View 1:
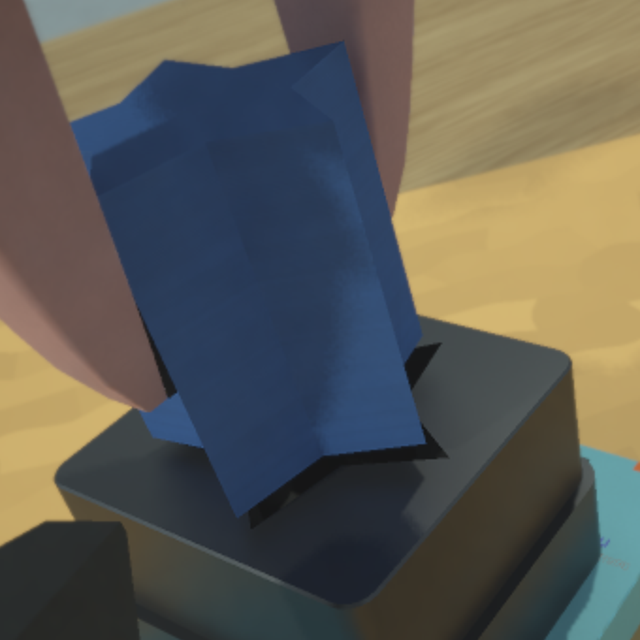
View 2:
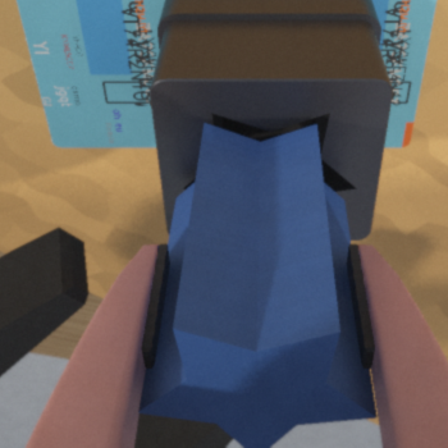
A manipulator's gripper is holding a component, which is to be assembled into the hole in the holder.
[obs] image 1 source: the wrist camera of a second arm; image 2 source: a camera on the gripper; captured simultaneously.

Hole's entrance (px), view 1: (316, 414)
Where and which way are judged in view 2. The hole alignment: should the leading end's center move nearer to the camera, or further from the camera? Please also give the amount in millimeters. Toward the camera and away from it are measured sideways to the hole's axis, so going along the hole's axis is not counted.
0.1 mm nearer
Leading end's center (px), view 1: (301, 408)
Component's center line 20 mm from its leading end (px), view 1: (257, 292)
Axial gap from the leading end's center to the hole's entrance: 3.0 mm
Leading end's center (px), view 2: (260, 179)
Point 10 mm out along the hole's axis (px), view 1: (300, 360)
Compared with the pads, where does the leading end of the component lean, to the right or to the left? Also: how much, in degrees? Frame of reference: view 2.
1.0° right
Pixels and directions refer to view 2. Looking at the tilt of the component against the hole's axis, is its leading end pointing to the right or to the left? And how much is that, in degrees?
1.0° right
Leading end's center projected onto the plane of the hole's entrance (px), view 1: (306, 424)
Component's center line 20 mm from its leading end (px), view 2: (258, 254)
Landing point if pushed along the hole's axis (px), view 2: (260, 169)
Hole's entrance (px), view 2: (270, 169)
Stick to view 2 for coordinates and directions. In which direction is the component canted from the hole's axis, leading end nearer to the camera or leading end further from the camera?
Further
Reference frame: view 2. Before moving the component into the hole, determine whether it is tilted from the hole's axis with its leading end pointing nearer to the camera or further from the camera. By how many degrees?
2.9° further
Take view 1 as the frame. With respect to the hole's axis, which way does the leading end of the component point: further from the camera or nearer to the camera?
Nearer
